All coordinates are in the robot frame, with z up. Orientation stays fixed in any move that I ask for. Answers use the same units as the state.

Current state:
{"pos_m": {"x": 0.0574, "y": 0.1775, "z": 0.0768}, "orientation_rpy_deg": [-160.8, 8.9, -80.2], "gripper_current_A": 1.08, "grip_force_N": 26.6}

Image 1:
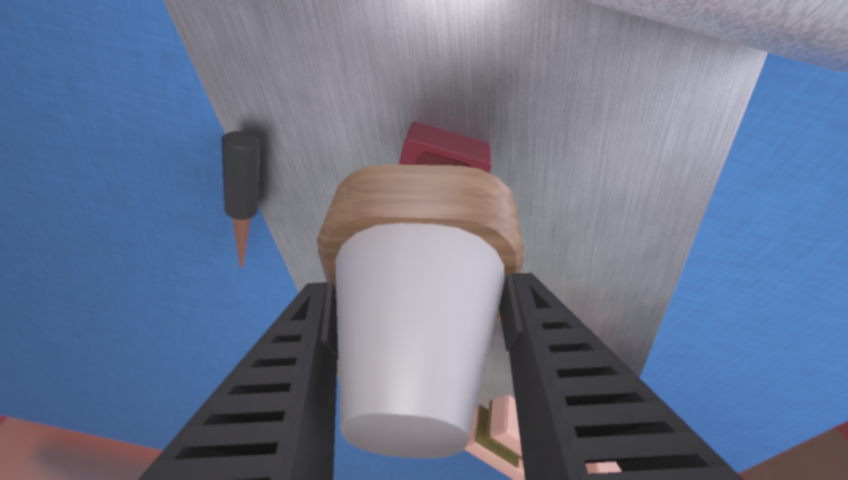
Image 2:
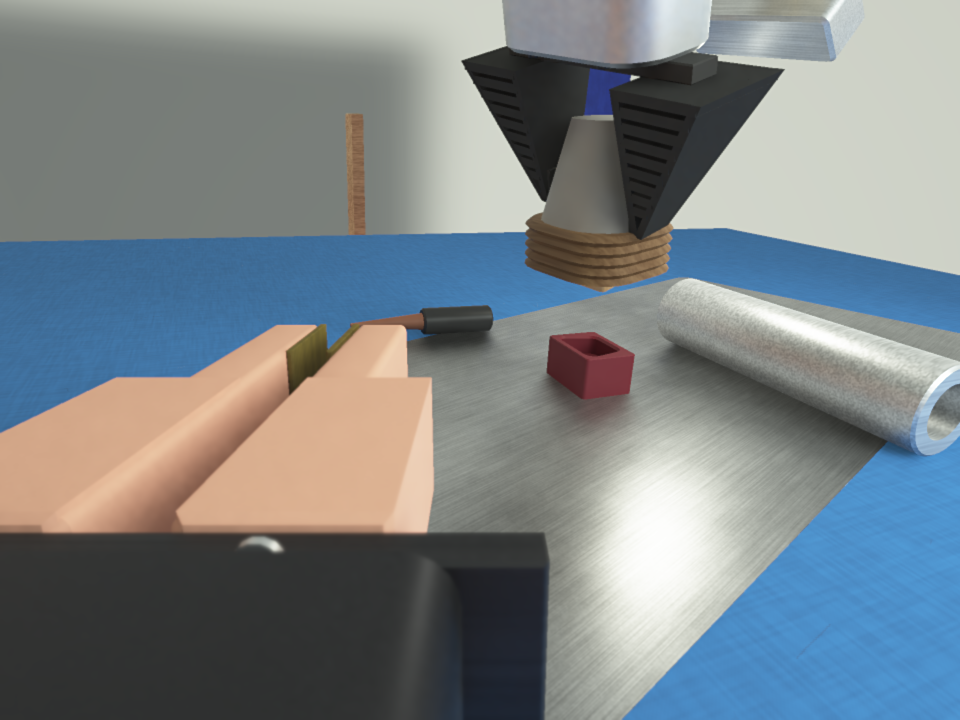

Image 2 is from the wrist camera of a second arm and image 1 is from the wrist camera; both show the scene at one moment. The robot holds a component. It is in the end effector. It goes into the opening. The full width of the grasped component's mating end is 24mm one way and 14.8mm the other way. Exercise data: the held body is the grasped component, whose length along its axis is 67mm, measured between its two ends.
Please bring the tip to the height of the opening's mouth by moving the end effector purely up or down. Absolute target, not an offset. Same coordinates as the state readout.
{"x": 0.0574, "y": 0.1775, "z": 0.0489}
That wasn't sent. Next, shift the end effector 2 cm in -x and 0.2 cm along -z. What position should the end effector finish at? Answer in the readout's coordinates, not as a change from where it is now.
{"x": 0.0374, "y": 0.1775, "z": 0.0748}
